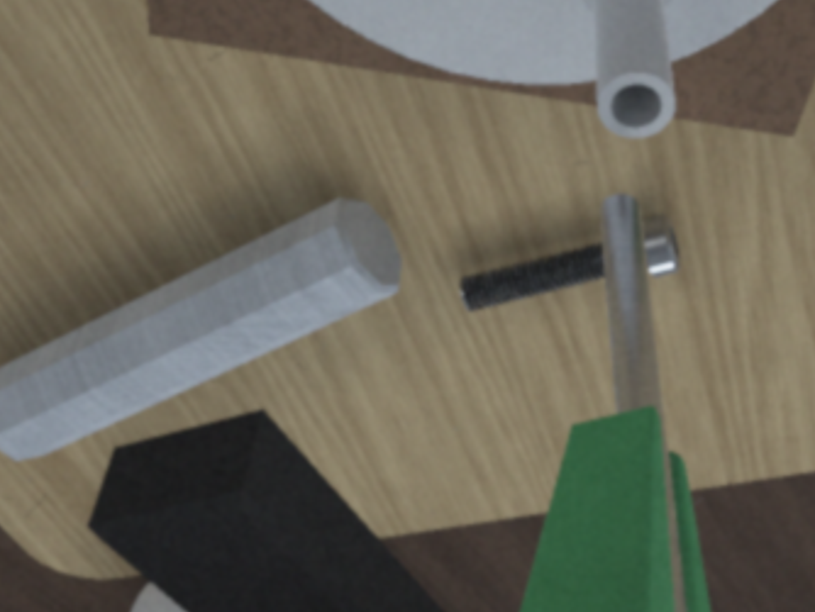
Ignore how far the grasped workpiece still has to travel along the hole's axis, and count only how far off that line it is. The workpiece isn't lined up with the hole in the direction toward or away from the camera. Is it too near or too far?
Too far

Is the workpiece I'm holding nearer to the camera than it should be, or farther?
It's farther than it should be.

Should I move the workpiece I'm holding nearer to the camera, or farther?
I should move it nearer.

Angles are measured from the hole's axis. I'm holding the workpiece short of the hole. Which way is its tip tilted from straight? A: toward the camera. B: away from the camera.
A

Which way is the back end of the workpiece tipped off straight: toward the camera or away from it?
The back end is tipped away from the camera.

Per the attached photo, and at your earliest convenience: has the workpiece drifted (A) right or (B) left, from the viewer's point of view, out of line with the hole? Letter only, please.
B

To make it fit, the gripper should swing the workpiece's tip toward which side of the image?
Right

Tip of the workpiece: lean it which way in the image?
Right

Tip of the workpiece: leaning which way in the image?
Left
